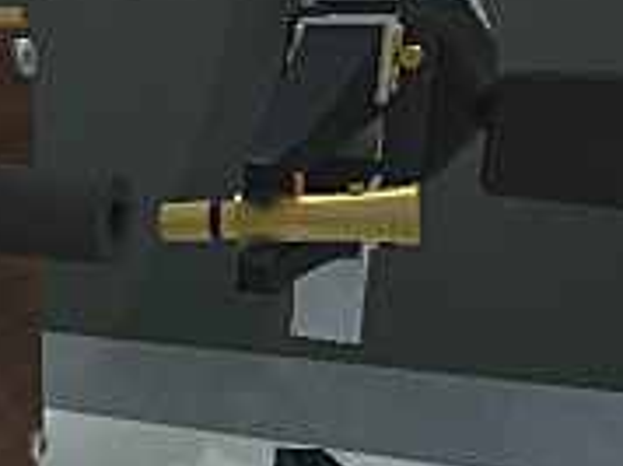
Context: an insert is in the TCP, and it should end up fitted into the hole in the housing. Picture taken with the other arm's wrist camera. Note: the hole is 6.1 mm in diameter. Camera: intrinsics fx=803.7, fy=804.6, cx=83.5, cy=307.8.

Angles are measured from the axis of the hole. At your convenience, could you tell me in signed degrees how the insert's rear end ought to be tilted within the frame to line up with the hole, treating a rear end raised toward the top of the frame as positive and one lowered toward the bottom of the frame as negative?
-6°

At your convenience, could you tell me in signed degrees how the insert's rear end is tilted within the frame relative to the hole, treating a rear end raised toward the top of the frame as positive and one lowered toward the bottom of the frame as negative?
+6°

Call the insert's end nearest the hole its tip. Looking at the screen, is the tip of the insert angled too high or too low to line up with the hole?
Too low
